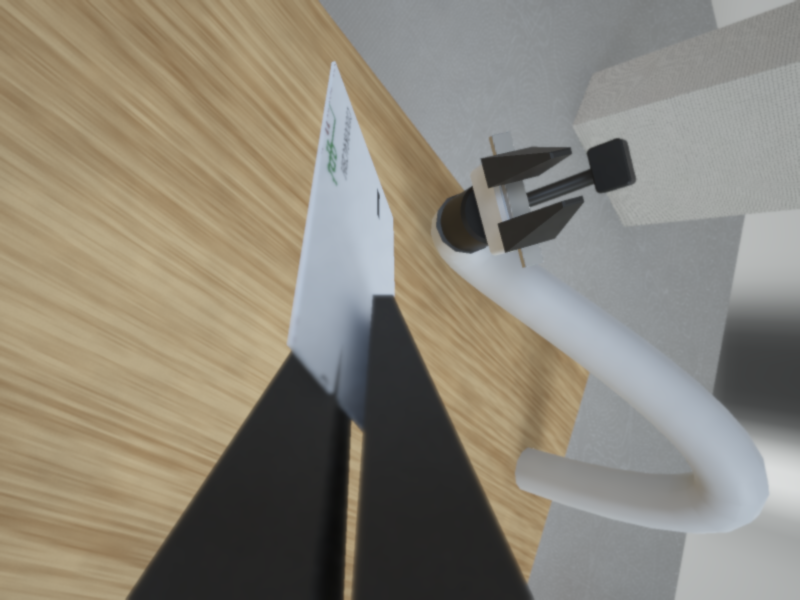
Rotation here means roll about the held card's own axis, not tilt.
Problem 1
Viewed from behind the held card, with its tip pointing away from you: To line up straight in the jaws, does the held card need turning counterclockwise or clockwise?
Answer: clockwise

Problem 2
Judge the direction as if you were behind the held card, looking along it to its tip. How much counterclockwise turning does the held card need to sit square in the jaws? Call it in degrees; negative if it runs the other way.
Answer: -15

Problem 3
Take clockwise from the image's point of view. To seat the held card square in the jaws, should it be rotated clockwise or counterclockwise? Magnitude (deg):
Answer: clockwise, 15°

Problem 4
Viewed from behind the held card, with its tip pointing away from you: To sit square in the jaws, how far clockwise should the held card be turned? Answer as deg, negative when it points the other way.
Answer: 15
